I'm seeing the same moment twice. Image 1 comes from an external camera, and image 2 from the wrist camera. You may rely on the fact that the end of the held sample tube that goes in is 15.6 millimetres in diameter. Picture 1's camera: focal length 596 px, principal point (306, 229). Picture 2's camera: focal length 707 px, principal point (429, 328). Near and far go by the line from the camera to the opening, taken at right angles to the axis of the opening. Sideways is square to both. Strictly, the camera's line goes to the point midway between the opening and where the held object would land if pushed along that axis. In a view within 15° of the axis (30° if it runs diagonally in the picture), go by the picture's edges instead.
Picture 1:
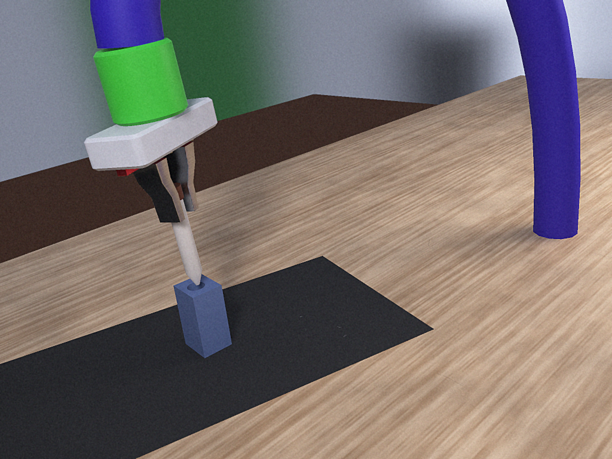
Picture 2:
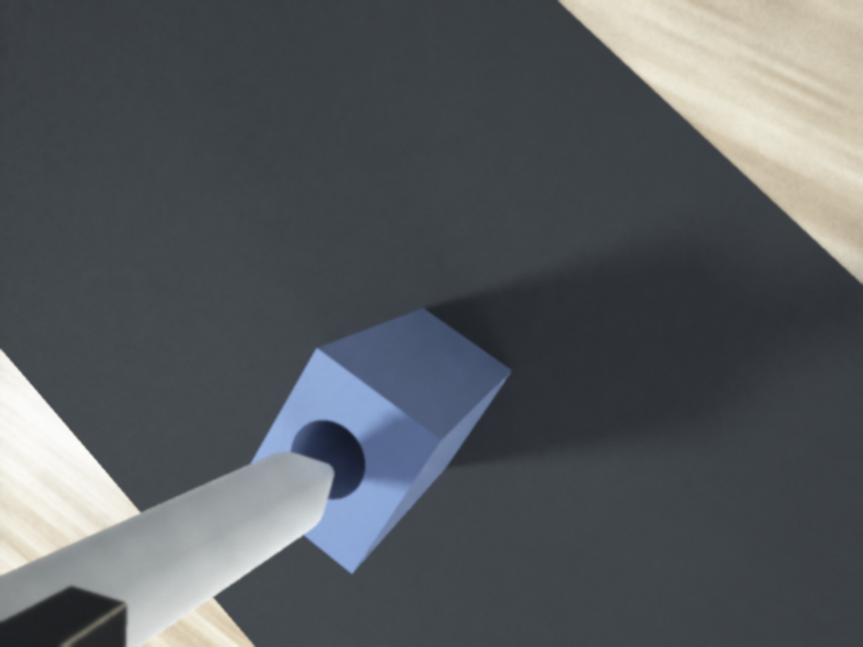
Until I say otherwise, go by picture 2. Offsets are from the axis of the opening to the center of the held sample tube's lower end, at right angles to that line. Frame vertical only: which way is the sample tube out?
Toward the bottom
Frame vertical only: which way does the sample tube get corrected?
Toward the top
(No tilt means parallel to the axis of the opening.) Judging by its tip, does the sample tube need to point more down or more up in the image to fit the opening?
up
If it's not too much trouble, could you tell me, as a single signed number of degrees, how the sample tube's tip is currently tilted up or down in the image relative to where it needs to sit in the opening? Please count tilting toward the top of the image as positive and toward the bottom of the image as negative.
-4°
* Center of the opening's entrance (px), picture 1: (196, 286)
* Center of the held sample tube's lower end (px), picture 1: (197, 284)
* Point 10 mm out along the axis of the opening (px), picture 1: (194, 276)
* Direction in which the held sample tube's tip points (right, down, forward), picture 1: [0.17, 0.90, 0.39]
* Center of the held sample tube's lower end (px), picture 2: (325, 472)
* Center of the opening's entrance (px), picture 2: (327, 460)
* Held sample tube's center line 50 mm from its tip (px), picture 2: (151, 569)
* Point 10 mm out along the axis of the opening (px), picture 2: (304, 476)
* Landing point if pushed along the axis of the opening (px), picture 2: (329, 469)
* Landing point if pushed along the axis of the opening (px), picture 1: (198, 286)
